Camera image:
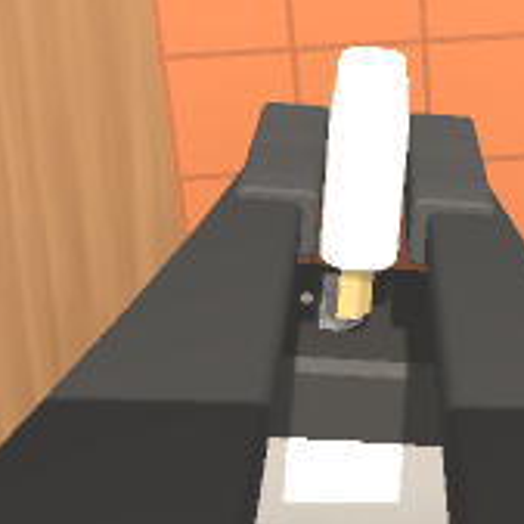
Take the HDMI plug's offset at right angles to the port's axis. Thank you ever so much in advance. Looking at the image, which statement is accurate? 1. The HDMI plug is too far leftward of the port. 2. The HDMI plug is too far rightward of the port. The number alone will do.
2
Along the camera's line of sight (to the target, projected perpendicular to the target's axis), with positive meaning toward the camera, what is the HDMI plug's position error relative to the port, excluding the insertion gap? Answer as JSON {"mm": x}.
{"mm": 6.9}
